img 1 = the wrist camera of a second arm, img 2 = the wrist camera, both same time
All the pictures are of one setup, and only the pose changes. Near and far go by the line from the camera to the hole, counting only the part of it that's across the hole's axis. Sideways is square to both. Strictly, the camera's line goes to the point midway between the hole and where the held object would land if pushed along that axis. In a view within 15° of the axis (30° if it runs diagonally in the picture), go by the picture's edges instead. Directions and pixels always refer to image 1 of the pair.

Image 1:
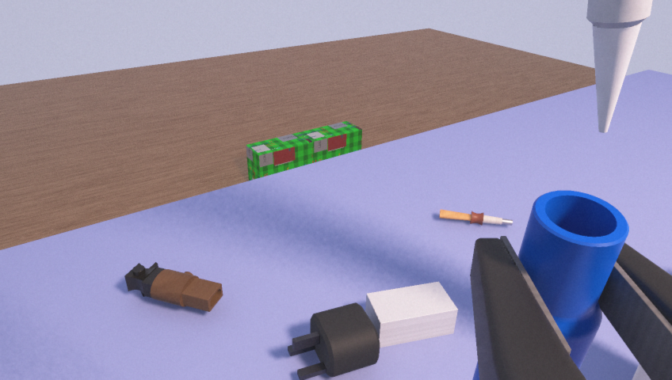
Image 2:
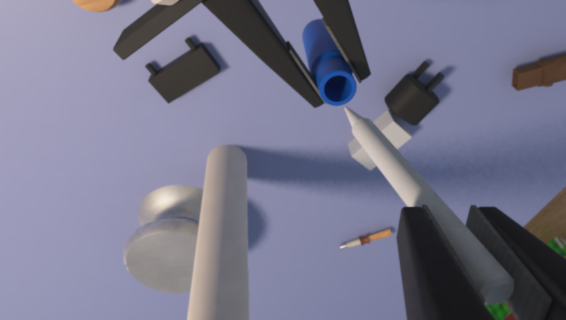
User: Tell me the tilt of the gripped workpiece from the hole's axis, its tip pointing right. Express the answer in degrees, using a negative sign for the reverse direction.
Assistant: 10

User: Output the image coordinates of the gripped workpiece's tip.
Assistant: [603, 131]

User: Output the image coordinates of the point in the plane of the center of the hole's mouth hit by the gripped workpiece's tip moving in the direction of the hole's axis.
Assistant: [575, 207]

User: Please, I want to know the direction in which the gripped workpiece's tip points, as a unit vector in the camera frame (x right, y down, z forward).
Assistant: [0.15, 0.86, 0.49]

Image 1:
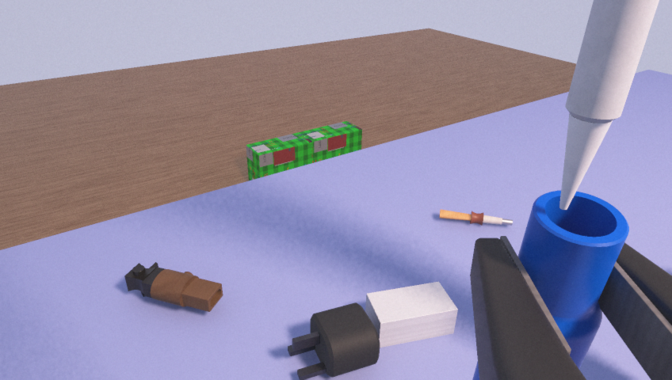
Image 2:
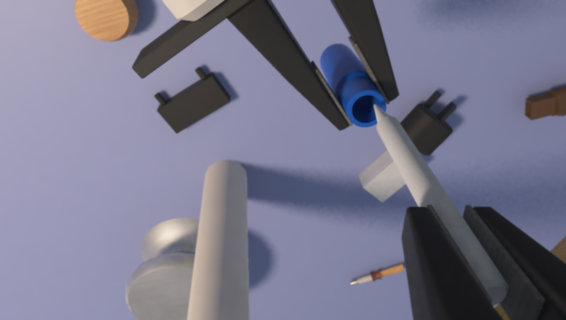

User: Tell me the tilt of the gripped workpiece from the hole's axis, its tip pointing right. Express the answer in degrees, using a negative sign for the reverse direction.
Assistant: 2

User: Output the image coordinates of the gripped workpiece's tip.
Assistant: [563, 208]

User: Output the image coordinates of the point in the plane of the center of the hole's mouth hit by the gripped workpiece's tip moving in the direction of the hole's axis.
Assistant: [560, 215]

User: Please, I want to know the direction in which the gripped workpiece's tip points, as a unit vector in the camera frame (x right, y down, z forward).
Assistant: [-0.02, 0.86, 0.50]

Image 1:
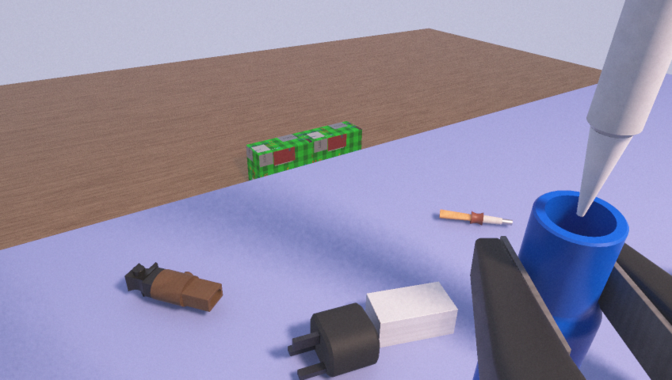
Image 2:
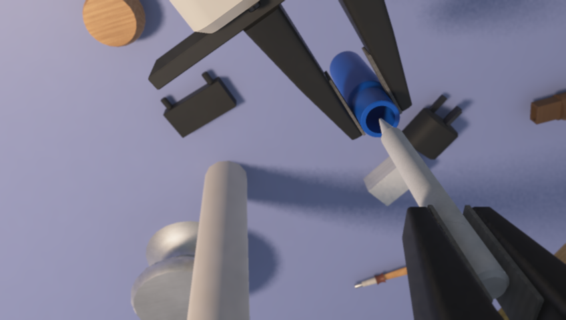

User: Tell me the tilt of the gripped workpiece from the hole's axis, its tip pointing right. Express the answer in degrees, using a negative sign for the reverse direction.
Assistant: 0

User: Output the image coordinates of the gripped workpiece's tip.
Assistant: [580, 214]

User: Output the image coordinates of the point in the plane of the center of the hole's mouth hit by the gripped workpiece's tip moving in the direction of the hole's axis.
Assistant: [580, 214]

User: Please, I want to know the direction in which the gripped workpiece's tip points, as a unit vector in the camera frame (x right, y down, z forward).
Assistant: [0.00, 0.81, 0.58]

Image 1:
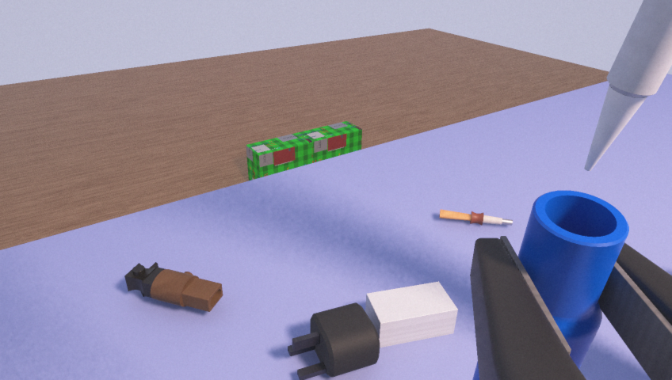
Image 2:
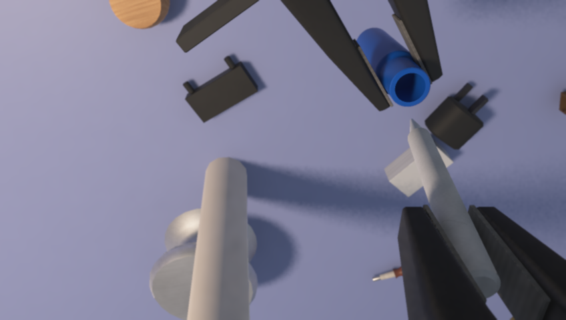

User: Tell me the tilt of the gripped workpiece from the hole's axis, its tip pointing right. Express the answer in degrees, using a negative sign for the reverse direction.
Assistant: -6

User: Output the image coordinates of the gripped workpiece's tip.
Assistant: [587, 169]

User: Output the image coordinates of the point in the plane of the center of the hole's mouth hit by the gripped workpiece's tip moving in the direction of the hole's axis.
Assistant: [584, 178]

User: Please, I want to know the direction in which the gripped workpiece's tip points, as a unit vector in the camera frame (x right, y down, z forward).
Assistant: [-0.09, 0.77, 0.63]

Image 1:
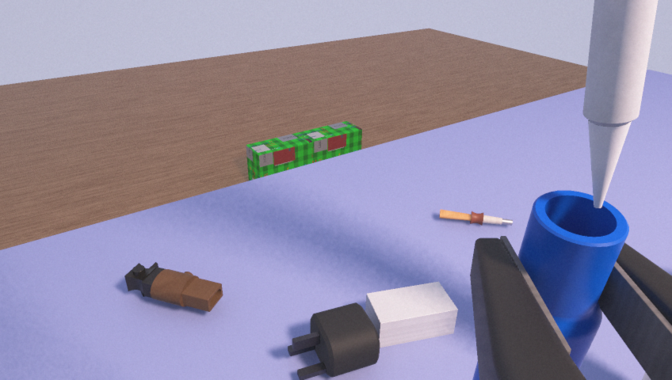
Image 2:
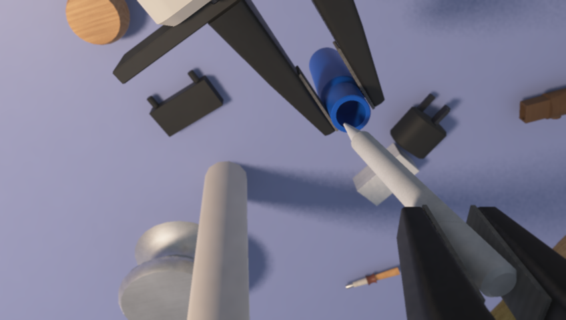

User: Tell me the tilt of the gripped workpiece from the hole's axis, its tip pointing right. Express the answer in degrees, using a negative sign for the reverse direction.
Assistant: 10

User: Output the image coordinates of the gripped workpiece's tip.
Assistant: [597, 206]

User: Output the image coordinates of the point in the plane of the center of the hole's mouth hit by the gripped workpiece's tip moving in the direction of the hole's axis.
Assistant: [597, 207]

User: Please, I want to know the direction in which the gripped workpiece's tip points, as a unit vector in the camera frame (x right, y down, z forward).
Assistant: [0.16, 0.85, 0.50]
